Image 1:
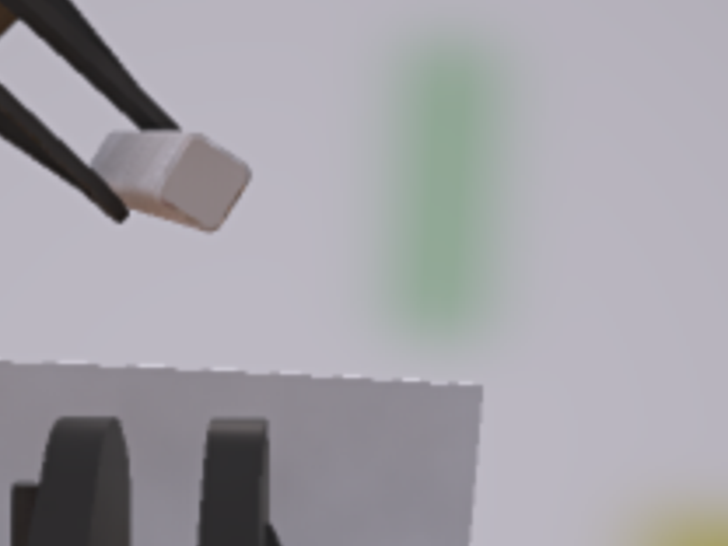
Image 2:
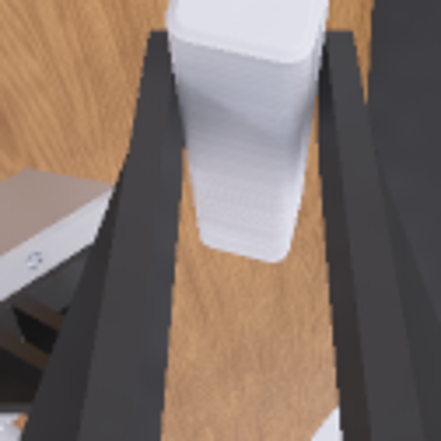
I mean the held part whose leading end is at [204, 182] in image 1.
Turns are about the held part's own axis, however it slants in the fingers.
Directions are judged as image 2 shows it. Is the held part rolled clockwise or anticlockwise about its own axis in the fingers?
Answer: clockwise
